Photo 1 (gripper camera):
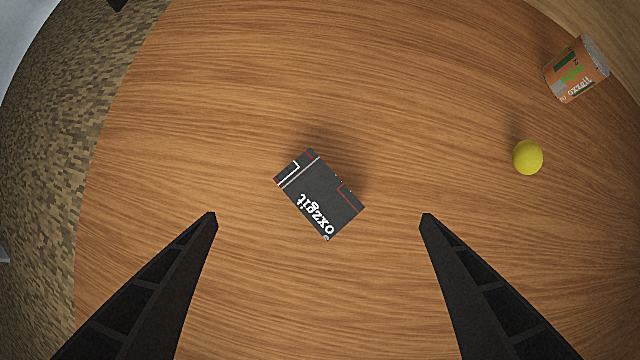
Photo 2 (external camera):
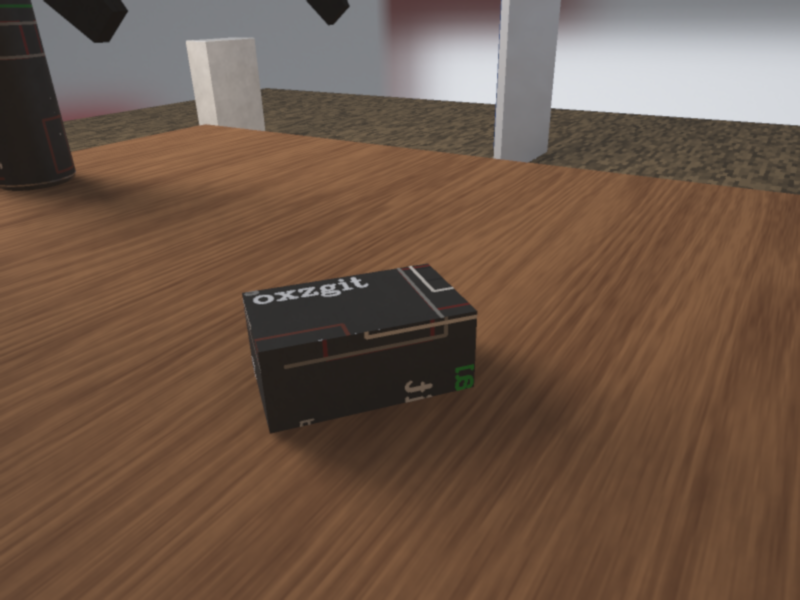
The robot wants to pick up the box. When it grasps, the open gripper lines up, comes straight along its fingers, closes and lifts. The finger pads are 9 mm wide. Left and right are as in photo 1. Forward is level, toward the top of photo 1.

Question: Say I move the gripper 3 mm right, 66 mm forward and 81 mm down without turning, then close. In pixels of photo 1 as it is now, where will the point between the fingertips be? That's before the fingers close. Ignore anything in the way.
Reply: [321, 142]

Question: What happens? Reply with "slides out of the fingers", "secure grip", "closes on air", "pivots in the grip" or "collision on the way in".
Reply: slides out of the fingers
